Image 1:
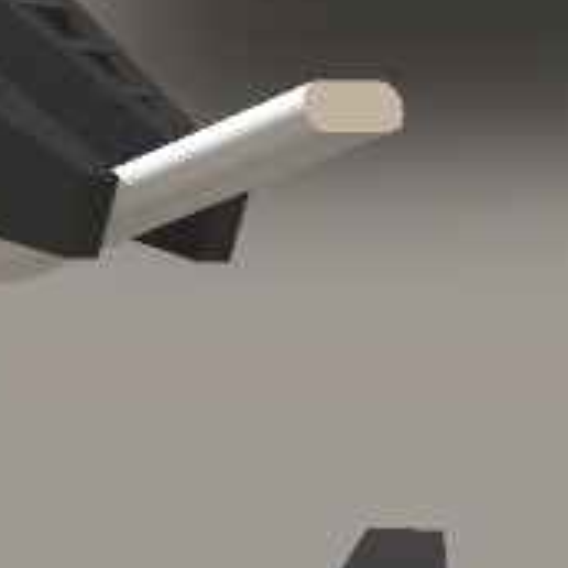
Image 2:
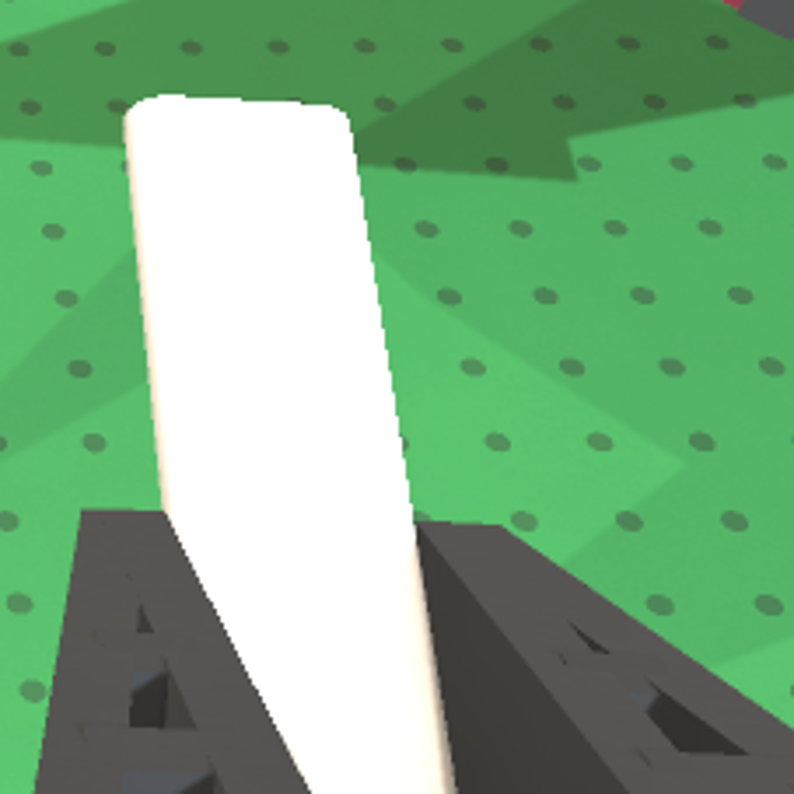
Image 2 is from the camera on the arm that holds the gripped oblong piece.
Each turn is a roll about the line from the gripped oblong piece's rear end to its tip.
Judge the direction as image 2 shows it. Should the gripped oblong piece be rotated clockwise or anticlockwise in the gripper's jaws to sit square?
anticlockwise
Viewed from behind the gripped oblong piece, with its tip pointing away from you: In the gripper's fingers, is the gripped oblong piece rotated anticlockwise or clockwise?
clockwise
